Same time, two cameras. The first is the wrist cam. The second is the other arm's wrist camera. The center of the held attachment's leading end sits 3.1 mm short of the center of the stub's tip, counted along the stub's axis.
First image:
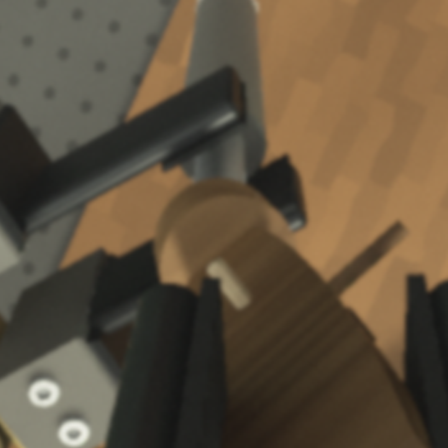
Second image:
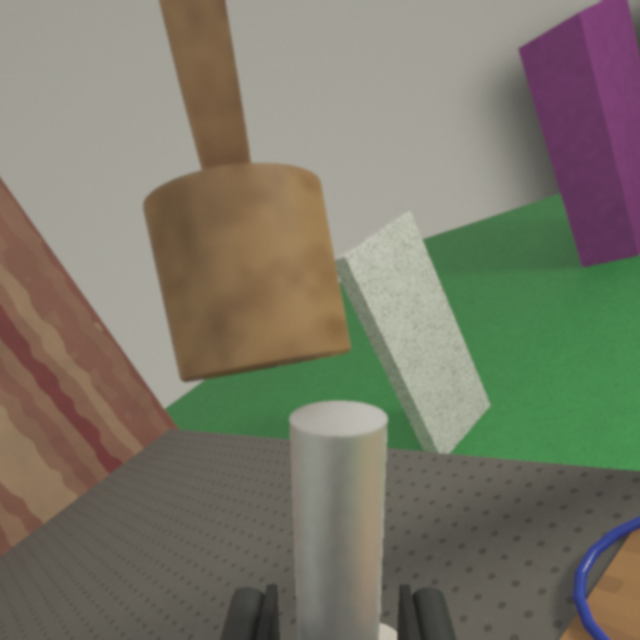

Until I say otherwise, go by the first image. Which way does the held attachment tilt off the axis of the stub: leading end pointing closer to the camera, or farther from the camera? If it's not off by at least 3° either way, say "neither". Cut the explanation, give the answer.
farther

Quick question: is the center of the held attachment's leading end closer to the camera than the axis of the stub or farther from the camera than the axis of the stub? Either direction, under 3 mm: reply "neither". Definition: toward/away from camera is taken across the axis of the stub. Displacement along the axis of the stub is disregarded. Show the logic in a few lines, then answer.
The first image: leading end at (216, 238), stub at (215, 278)
The second image: leading end at (267, 367), stub at (338, 417)
Let g be the gap along the axis, d the offset away from the first image's camera, and s the offset to the right in the first image
s ≈ -0.1 mm
In the first image it looks -4.5 mm out along the axis: 0.51 g + 0.86 d = -4.5
In the second image it looks 4.2 mm out along the axis: 0.93 g - 0.19 d + 0.3 s = 4.2
Solving: g = 3.1 mm, d = -7.1 mm
Final answer: closer
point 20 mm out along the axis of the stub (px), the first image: (210, 381)
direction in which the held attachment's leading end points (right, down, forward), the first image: [-0.22, 0.05, 0.97]
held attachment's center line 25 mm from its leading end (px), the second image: (205, 54)
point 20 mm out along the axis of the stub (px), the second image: (338, 133)
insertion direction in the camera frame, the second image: [0.00, 0.93, 0.37]
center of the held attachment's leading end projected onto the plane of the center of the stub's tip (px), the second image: (269, 401)
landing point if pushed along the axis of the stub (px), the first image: (216, 226)
